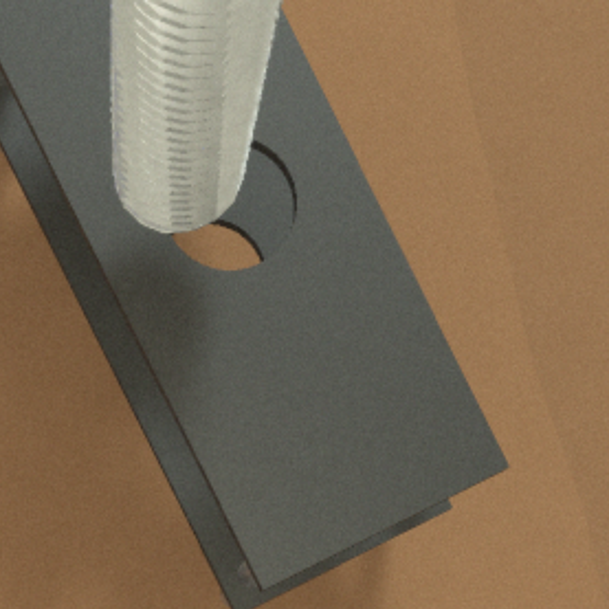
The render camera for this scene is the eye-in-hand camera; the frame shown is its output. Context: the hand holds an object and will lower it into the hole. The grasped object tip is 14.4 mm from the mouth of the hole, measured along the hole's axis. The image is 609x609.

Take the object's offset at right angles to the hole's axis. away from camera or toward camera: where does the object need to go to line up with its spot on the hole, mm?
away from camera, 2.7 mm
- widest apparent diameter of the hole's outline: 134 px
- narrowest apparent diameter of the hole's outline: 133 px
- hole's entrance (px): (229, 202)

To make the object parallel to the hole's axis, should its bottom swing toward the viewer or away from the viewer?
toward

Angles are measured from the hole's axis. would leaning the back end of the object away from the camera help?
yes
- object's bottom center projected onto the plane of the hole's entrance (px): (170, 205)
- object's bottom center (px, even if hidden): (177, 168)
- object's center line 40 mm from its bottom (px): (189, 51)
